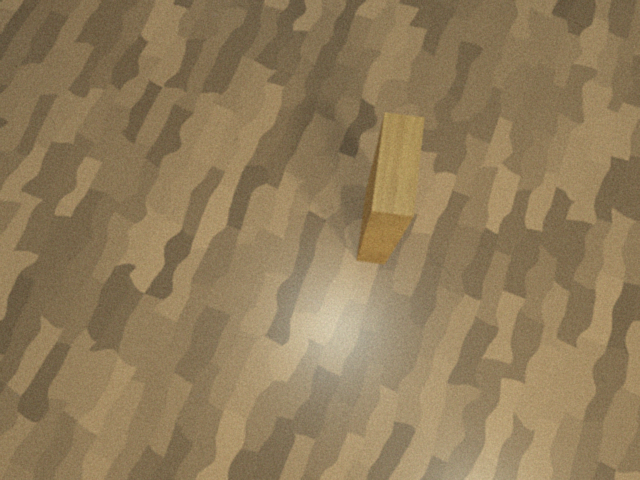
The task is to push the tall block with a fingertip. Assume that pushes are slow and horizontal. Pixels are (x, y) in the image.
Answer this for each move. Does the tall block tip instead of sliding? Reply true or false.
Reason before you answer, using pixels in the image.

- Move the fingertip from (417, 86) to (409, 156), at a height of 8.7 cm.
Center of mass: (384, 201)
The push is 8.7 cm up, and the edge of the base is 2.2 cm past the center of mass.
Tipping takes table friction over about 0.3, and most tables have more.
Answer: true
